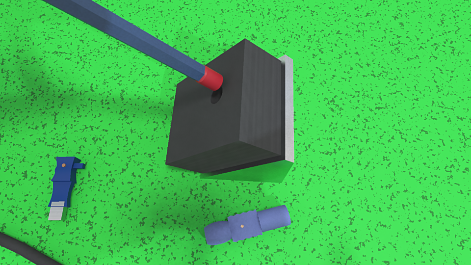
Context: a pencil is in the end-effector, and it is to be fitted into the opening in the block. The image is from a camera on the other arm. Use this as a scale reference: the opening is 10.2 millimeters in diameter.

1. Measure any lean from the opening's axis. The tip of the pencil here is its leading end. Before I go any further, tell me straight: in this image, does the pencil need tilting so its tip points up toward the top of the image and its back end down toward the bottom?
Yes
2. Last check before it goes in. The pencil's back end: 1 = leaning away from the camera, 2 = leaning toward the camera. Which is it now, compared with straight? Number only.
2
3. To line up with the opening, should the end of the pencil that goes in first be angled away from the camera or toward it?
toward
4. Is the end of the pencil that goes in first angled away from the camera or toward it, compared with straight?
away
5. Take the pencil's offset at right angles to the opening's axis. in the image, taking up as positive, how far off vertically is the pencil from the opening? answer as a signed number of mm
+5.5 mm
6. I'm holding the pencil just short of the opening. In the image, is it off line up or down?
up
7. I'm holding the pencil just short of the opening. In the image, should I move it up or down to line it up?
down
